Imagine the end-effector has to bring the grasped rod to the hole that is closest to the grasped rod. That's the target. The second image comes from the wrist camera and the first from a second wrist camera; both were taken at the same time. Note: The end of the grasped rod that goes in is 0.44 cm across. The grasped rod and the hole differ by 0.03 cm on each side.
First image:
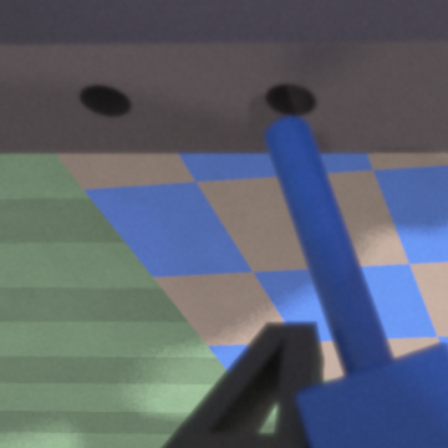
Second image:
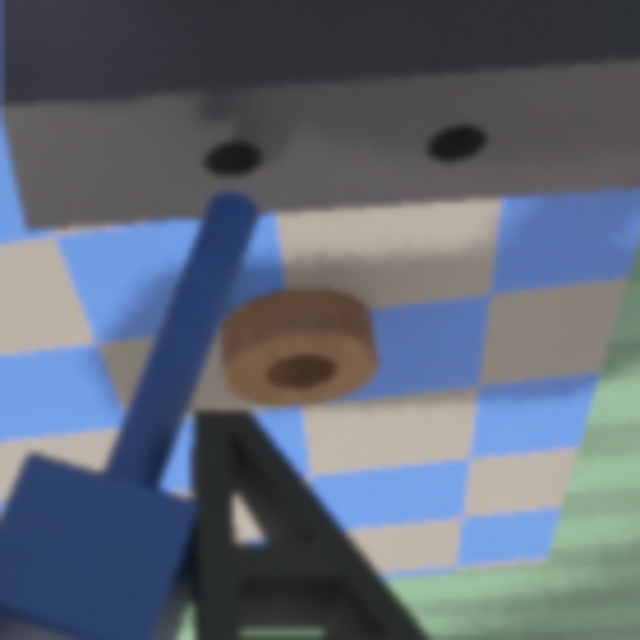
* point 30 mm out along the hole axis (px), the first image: (251, 384)
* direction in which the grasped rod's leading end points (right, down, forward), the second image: [0.33, -0.81, 0.48]
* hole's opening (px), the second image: (233, 160)
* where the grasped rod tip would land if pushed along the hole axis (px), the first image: (289, 95)
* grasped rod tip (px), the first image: (285, 127)
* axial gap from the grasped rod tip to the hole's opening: 4 mm
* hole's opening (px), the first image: (291, 100)
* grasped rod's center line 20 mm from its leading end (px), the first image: (347, 304)
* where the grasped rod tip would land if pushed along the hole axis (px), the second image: (233, 165)
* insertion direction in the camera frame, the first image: [0.04, -0.86, 0.51]

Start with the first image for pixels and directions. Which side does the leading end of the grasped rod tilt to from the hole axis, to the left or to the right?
left
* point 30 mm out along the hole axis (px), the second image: (268, 494)
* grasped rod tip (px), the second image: (237, 202)
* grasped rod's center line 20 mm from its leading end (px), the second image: (159, 406)
